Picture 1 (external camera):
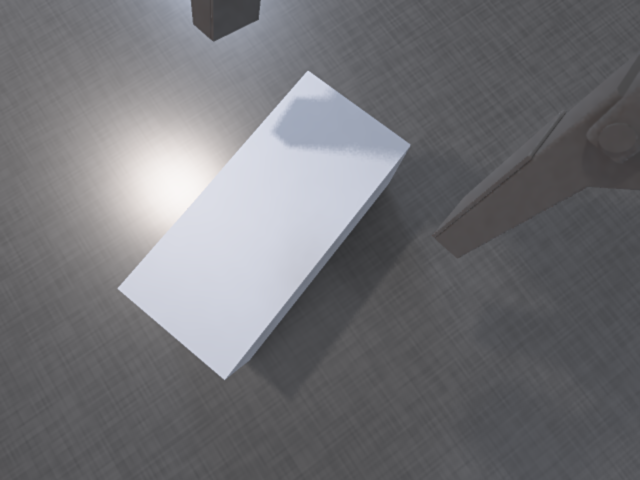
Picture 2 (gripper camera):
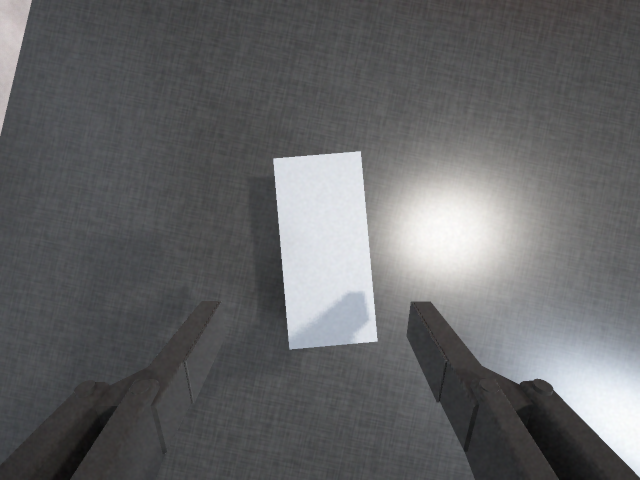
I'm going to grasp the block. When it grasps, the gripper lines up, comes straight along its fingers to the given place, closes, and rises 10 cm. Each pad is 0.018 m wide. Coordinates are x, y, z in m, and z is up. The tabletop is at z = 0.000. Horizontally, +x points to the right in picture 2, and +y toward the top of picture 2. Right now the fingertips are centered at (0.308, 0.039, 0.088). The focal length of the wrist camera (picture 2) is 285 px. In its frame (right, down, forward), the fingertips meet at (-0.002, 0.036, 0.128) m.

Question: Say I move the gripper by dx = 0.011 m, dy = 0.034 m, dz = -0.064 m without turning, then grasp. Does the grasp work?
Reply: Yes.
